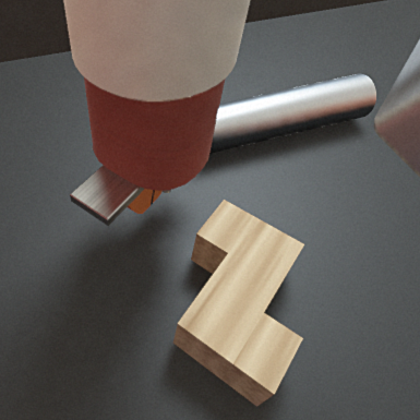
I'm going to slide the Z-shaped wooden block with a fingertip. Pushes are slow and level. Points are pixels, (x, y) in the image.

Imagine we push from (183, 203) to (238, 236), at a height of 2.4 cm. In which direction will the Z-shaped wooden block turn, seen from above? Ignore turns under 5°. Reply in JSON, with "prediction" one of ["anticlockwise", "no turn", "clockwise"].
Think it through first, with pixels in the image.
In the image, it goes mostly right.
The center of mass is at (239, 293). Projected to the push's height, it's at (243, 285).
The push's line passes above the center of mass.
Pushing right, above the center of mass, turns it clockwise.
Answer: {"prediction": "clockwise"}
